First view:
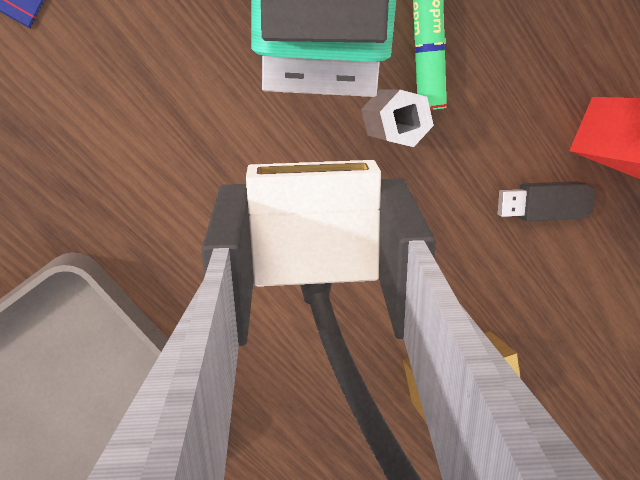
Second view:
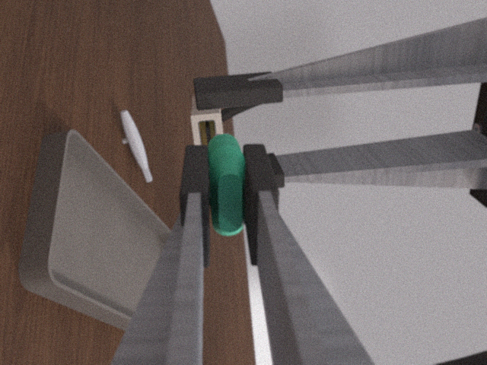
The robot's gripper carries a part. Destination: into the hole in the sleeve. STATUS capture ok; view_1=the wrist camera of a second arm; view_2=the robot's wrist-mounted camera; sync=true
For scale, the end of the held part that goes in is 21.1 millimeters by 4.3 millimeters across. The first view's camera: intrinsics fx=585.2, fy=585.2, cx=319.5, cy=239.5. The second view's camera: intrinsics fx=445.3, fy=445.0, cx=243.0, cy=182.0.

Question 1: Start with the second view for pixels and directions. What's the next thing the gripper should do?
Swing the part's rear end 2.8 degrees left and 4.0 degrees to the far side, pivoting on its leading end. Roll it 4.7 degrees counterclockwise, as seen from its rear end. Move the part 3.7 mm left and 1.7 mm to the far side. Then push it straight in.
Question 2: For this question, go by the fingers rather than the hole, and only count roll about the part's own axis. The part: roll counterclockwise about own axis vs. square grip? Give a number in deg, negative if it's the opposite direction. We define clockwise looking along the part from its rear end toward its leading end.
0.1
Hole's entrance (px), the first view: (312,168)
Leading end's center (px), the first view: (319,92)
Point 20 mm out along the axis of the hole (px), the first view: (309,66)
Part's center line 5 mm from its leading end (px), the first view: (320,64)
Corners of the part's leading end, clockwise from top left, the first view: (264,86), (375,92), (376,97), (261,91)
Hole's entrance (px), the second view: (210,151)
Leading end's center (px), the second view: (222,166)
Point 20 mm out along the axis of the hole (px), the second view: (210,178)
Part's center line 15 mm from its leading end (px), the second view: (226,186)
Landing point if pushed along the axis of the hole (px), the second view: (220,146)
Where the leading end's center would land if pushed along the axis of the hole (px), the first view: (321,173)
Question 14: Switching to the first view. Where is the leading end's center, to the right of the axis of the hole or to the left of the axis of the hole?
Right
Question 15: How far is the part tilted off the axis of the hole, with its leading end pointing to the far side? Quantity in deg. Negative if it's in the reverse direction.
2.8
